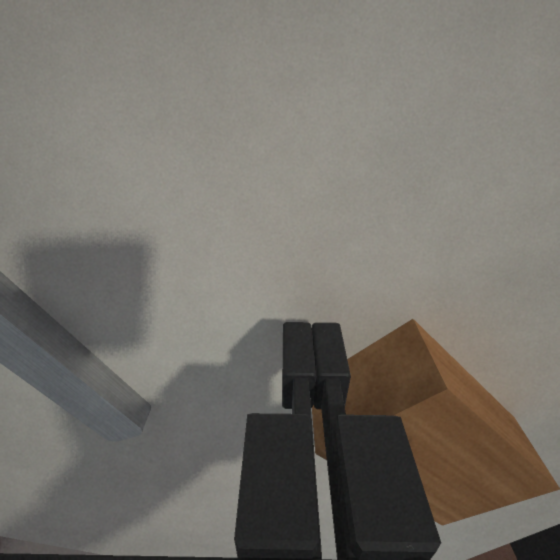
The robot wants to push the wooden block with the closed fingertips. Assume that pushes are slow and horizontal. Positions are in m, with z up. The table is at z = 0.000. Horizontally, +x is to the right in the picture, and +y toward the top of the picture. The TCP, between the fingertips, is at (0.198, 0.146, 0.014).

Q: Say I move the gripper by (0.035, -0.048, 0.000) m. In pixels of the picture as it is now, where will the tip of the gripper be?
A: (386, 423)

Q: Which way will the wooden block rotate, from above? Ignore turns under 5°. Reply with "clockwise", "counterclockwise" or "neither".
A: counterclockwise
